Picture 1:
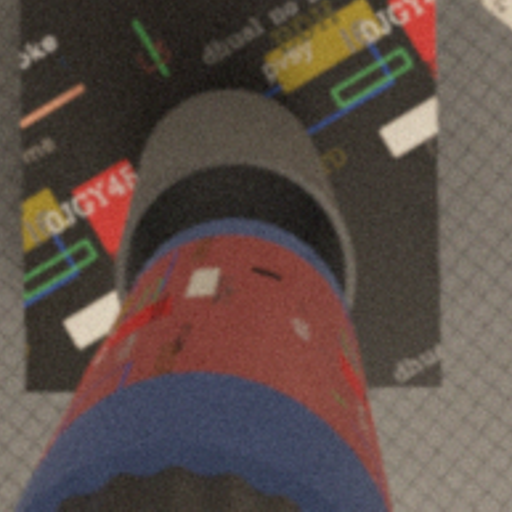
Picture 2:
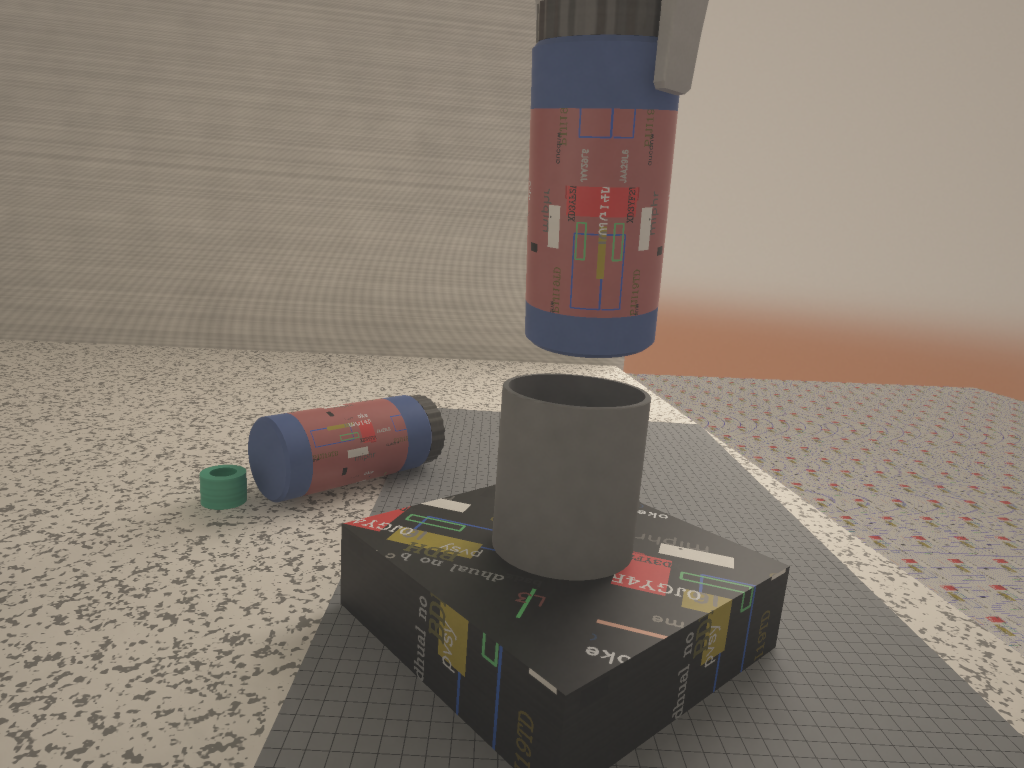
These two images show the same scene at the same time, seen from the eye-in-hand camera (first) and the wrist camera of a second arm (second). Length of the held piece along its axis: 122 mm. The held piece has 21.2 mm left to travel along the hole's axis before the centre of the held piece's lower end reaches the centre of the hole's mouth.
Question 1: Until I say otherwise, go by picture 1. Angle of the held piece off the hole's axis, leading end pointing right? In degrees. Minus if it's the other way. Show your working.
Leading end at (237, 337)
50 mm back along its center line: (222, 444)
If it were straight, that would be at (245, 485)
The difference has a component of 20.4 px left
At about 5.68 px/mm, that's 20.4 / 5.68 = 3.6 mm
Its tail end leans asin(3.6 / 50) = 4° that way, so its leading end points right
Answer: 4

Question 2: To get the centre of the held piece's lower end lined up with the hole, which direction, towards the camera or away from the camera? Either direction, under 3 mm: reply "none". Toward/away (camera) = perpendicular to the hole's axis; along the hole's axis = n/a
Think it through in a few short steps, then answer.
Picture 1: leading end at (237, 337), hole at (235, 275)
Picture 2: leading end at (588, 338), hole at (576, 389)
Let g be the gap along the axis, d the offset away from picture 1's camera, and s the offset to the right in picture 1
s ≈ -0.3 mm
In picture 1 it looks 13.0 mm out along the axis: 0.41 g + 0.91 d = 13.0
In picture 2 it looks 21.5 mm out along the axis: 0.98 g + 0.17 d + 0.14 s = 21.5
Solving: g = 21.2 mm, d = 4.8 mm
Answer: Towards

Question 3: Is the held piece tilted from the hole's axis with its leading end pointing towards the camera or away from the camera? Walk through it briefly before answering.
If it were straight, the held piece would be seen about 27° from end-on
It's seen about 20° from end-on
Its tail end leans 27 - 20 = 7° towards the camera, so its leading end points away from the camera
Answer: Away
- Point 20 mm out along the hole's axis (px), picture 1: (237, 313)
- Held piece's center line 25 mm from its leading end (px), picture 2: (592, 279)
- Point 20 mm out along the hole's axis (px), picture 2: (580, 342)
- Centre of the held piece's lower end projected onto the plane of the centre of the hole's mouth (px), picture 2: (584, 388)
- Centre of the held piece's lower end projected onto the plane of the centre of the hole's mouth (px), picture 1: (235, 294)

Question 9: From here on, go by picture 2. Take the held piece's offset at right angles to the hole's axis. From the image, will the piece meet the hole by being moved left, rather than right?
Yes
